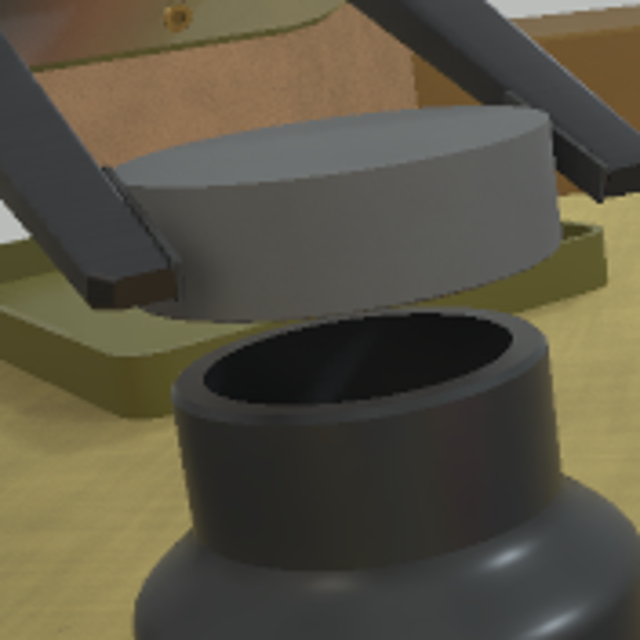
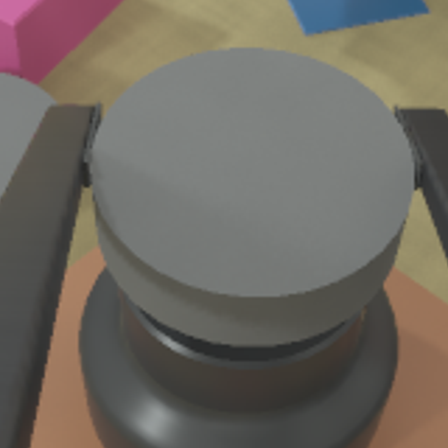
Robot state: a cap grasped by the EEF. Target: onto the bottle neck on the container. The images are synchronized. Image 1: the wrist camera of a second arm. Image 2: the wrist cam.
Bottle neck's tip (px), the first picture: (358, 355)
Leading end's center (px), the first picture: (346, 264)
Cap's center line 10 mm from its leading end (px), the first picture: (333, 169)
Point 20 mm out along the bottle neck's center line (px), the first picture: (332, 169)
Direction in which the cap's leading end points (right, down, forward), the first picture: [0.12, 0.96, 0.23]
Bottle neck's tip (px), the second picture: (246, 254)
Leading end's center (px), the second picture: (249, 215)
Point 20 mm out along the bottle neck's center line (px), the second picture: (252, 172)
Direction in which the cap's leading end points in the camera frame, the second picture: [-0.01, 0.77, 0.64]
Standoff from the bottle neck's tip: 9.9 mm
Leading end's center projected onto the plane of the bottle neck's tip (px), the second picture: (246, 253)
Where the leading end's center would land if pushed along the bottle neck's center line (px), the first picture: (358, 355)
